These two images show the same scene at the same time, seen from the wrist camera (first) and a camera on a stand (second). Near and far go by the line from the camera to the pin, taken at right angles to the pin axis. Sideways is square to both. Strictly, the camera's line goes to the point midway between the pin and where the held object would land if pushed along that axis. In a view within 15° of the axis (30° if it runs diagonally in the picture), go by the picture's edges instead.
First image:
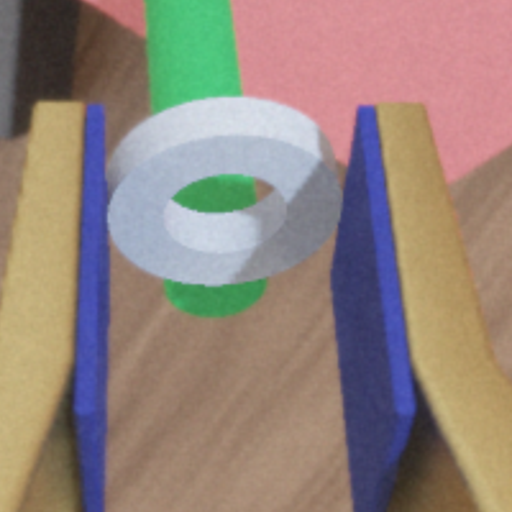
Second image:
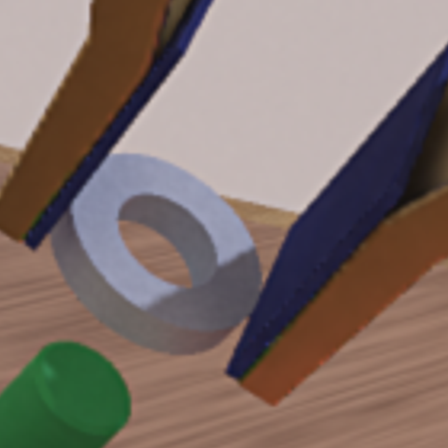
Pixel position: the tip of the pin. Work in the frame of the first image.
(216, 291)
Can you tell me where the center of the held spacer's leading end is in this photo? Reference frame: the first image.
(220, 175)
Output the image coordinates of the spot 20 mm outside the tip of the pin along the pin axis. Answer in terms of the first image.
(235, 476)
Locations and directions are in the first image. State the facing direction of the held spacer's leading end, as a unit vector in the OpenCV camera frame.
[-0.05, -0.77, 0.63]
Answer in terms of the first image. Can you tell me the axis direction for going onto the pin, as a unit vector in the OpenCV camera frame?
[-0.05, -0.77, 0.63]
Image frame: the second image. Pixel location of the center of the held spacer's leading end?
(142, 266)
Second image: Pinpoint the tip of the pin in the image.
(86, 383)
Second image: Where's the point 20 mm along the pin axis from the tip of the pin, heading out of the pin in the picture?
(206, 258)
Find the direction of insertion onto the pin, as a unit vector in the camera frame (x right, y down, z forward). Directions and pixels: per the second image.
[-0.36, 0.60, 0.71]
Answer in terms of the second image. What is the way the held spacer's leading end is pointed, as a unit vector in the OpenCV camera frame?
[-0.36, 0.60, 0.71]
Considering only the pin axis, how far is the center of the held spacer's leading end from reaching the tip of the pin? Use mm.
0 mm
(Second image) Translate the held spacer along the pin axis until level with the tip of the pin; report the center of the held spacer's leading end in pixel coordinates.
(141, 267)
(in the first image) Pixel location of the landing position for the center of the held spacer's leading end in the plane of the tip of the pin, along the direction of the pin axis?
(220, 173)
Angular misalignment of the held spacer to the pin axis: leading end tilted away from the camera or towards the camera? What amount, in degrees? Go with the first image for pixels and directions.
0°
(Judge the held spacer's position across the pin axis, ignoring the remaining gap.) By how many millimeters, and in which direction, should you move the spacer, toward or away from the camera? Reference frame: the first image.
17 mm away from the camera
